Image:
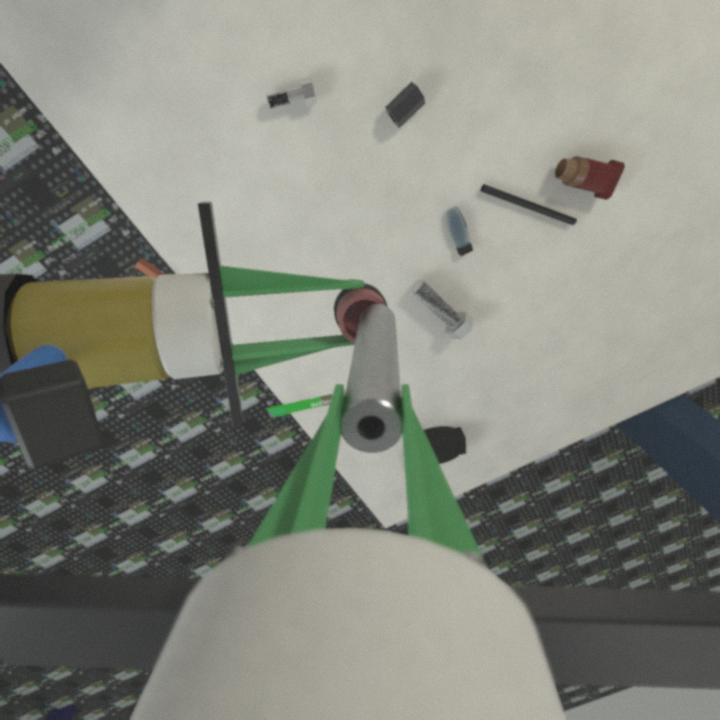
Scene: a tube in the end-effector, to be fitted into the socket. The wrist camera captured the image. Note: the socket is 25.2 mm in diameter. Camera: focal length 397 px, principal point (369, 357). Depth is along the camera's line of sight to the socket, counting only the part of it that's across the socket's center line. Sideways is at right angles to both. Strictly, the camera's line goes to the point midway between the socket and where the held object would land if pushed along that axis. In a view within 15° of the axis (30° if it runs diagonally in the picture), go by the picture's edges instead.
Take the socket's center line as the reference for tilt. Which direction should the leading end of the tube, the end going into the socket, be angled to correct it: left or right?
left
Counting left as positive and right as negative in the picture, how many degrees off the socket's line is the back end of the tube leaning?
9°
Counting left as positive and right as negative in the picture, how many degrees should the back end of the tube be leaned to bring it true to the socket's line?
-9°
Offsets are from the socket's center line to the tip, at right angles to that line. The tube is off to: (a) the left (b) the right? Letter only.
b
